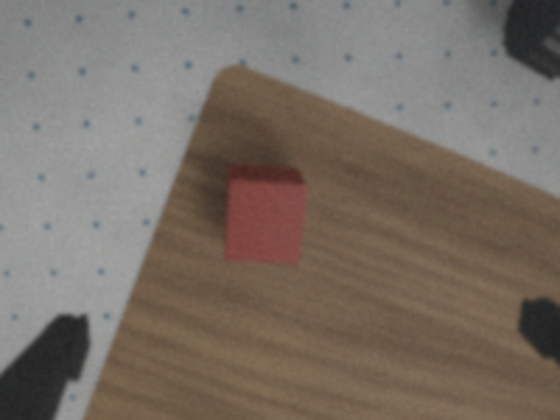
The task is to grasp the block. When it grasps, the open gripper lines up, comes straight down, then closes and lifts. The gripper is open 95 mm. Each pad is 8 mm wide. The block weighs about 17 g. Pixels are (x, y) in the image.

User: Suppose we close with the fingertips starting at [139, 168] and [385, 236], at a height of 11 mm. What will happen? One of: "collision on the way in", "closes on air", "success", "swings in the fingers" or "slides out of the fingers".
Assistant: success
